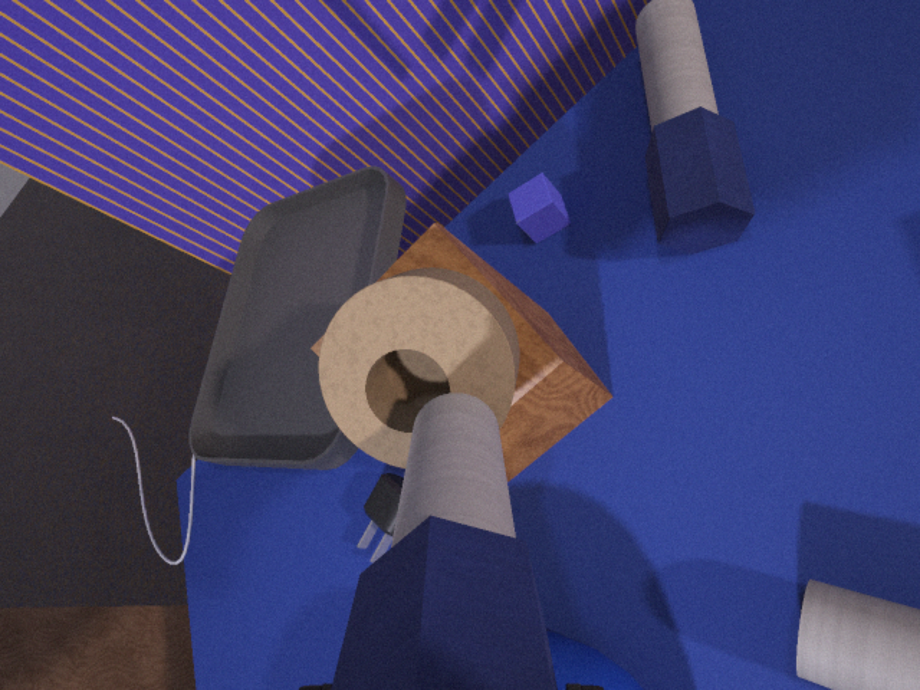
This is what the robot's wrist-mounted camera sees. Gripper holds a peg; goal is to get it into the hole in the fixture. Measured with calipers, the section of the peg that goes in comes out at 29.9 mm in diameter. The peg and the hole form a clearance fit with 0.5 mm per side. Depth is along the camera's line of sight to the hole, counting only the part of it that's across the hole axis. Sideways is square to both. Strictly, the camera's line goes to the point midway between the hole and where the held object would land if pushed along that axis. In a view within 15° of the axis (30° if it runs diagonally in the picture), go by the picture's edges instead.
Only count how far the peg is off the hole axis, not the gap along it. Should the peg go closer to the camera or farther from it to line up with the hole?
Closer

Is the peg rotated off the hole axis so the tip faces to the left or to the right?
Left

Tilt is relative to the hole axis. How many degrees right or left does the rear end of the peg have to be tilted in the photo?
9° left.

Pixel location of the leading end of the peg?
[456, 433]

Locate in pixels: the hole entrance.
[407, 391]

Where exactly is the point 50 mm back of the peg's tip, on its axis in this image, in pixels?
[454, 514]

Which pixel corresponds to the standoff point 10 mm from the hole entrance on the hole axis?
[400, 400]

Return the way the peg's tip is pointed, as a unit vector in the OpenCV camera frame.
[0.00, -0.28, 0.96]

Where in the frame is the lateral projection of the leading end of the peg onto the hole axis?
[404, 395]

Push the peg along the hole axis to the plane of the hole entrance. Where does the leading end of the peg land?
[458, 428]

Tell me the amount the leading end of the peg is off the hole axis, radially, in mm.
22 mm
